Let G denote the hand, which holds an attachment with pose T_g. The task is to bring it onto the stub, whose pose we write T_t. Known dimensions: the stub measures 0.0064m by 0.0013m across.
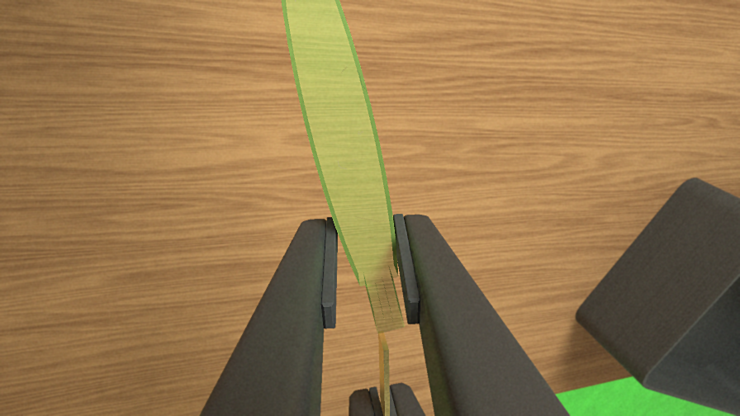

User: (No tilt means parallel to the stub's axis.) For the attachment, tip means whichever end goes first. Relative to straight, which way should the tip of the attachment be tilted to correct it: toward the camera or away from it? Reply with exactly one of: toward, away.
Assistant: away
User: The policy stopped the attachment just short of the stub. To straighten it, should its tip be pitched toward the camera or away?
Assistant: Its tip should be pitched away from the camera.
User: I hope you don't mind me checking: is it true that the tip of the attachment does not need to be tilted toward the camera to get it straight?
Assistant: Yes
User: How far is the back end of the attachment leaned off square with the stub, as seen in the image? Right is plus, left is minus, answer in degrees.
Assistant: -12°
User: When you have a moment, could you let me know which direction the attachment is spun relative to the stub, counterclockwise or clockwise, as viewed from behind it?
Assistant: Clockwise
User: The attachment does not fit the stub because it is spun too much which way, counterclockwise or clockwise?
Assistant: clockwise
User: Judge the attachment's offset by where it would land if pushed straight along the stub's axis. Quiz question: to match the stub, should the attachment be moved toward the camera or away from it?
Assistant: Away from it
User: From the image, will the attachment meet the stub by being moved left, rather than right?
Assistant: Yes
